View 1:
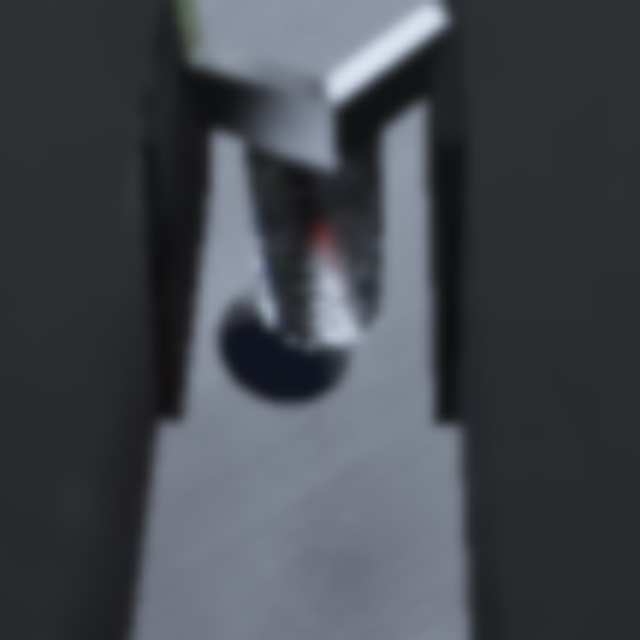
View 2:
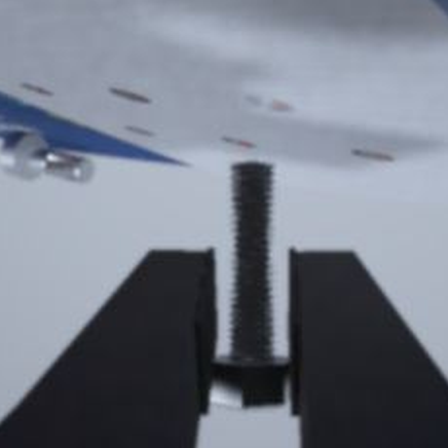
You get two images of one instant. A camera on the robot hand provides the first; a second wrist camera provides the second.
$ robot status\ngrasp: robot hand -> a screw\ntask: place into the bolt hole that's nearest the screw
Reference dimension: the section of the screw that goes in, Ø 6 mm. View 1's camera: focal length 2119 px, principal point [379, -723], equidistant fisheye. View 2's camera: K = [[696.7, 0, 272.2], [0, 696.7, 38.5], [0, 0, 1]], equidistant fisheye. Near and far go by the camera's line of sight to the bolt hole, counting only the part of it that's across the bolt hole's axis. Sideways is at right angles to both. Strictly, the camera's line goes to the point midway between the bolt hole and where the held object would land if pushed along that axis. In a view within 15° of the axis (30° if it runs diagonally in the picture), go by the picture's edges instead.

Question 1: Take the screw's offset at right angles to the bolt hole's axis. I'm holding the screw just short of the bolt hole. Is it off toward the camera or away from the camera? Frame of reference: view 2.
It's off toward the camera.

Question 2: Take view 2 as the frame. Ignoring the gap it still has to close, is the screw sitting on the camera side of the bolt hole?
Yes

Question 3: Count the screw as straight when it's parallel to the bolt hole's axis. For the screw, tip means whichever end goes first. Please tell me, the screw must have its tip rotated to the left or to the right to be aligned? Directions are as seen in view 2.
To the right.

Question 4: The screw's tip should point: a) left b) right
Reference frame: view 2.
b
